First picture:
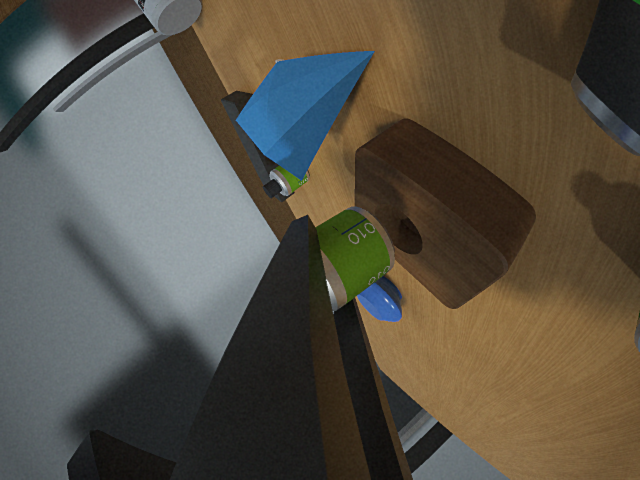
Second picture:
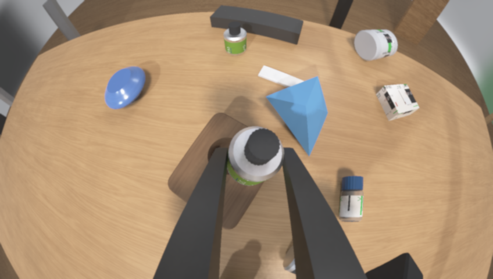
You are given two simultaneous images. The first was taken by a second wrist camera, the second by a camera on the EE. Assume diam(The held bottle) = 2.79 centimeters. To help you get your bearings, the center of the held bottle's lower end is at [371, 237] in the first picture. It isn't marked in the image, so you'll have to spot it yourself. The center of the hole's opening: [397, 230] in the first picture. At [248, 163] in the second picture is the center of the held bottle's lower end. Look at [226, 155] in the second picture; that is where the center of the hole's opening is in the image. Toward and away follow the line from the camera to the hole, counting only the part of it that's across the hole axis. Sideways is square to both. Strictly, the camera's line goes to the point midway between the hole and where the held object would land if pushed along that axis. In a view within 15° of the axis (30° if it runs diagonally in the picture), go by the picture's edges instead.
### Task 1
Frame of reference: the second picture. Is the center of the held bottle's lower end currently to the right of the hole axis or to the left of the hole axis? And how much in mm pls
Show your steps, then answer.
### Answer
Leading end at [248, 163], hole at [226, 155]
Gap along the axis ≈ 20.4 mm
Pushed straight in, it lands at [248, 169]
Its miss has a component of 22.2 px right
Scale that way ≈ 1.33 px/mm
Offset = 22.2 / 1.33 = 16.7 mm
=> Right, 16.7 mm
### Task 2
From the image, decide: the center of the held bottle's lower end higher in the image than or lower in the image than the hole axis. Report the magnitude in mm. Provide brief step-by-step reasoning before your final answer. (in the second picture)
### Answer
Leading end at [248, 163], hole at [226, 155]
Gap along the axis ≈ 20.4 mm
Pushed straight in, it lands at [248, 169]
Its miss has a component of 13.9 px toward the bottom of the picture
Scale that way ≈ 1.3 px/mm
Offset = 13.9 / 1.3 = 10.7 mm
=> Lower, 10.7 mm
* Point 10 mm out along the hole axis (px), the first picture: [383, 243]
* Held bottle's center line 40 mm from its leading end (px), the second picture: [263, 144]
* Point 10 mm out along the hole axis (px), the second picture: [224, 152]
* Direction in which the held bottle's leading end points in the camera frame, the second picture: [-0.15, 0.35, 0.93]
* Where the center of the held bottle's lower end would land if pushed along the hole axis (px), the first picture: [405, 206]
